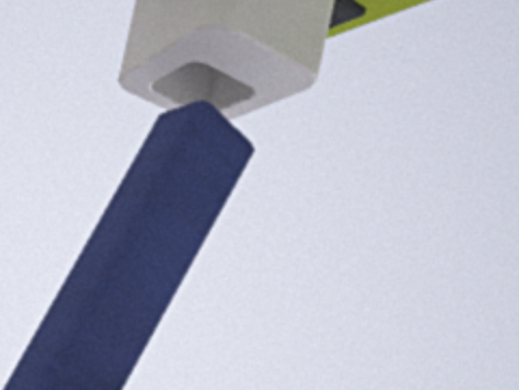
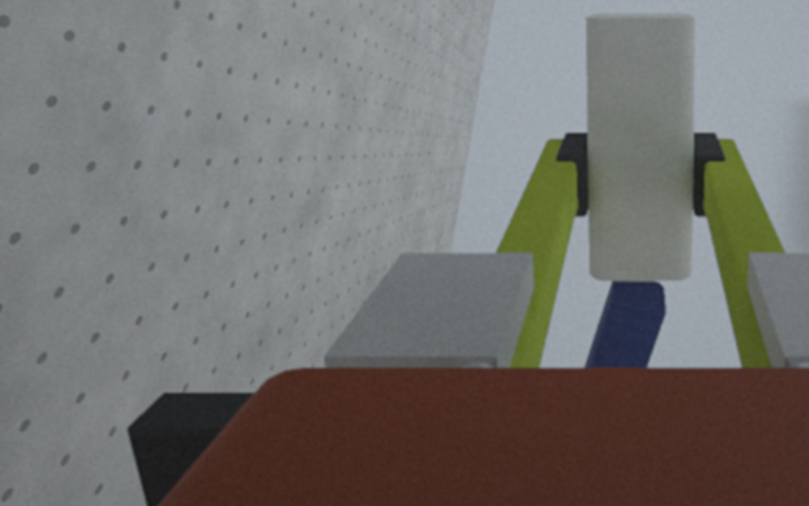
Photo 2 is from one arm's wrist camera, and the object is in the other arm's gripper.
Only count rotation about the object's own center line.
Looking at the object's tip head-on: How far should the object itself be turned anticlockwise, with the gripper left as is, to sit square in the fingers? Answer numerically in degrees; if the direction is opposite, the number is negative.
-26.6
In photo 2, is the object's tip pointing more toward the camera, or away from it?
toward
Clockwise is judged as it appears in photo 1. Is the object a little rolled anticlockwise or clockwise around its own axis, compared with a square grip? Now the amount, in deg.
26.6° clockwise
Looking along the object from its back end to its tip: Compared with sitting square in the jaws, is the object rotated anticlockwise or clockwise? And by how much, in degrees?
26.6° clockwise
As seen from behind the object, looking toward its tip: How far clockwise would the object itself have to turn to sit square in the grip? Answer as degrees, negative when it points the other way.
-26.6
